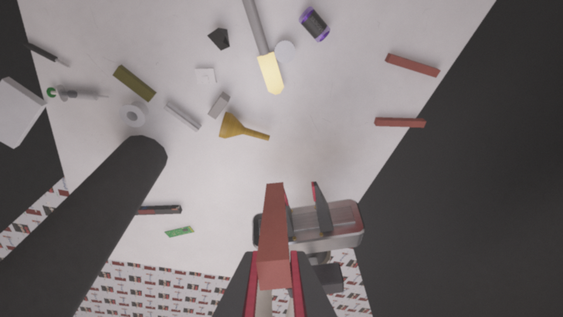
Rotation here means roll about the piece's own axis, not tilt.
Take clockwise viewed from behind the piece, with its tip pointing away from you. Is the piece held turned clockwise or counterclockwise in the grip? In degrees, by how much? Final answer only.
counterclockwise, 6 degrees

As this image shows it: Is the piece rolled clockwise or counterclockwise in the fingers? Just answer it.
counterclockwise
